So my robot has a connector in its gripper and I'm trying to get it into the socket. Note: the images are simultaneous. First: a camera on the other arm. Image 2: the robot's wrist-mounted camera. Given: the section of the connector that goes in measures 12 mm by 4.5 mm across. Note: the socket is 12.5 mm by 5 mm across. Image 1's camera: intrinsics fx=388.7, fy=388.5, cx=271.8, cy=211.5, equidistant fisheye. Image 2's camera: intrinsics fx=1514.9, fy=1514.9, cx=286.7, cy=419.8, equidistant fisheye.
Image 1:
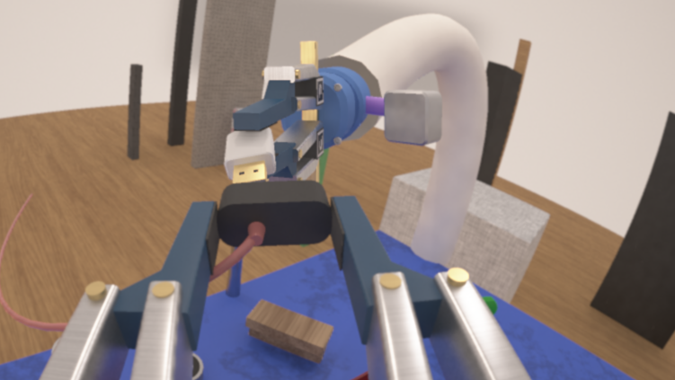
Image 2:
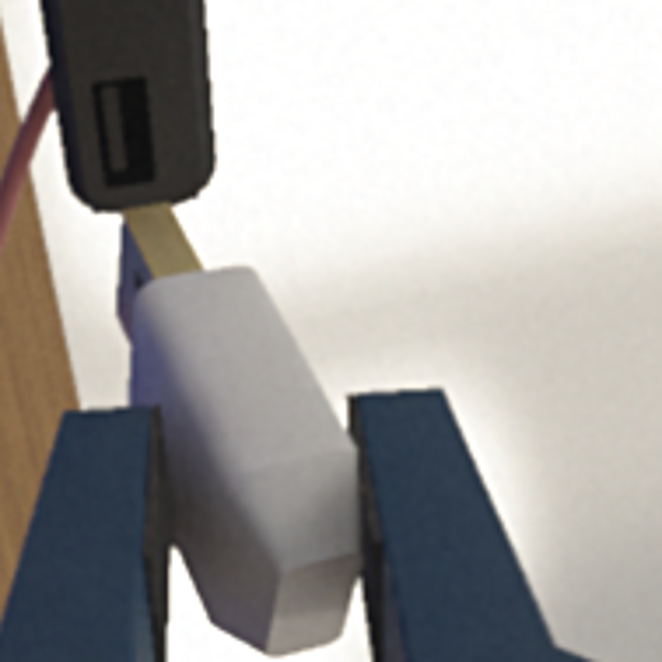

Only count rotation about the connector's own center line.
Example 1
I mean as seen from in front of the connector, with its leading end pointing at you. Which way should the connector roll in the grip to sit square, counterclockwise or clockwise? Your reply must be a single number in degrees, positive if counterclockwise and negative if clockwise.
-8.8
